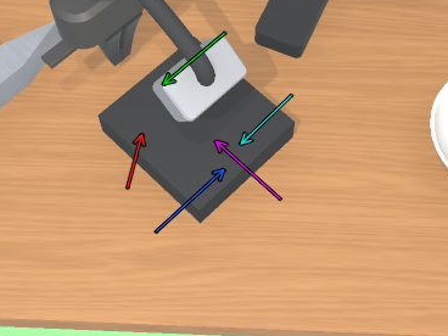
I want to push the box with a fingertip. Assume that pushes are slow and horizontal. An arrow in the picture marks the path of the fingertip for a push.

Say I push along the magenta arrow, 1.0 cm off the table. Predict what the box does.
It slides along with almost no turn.
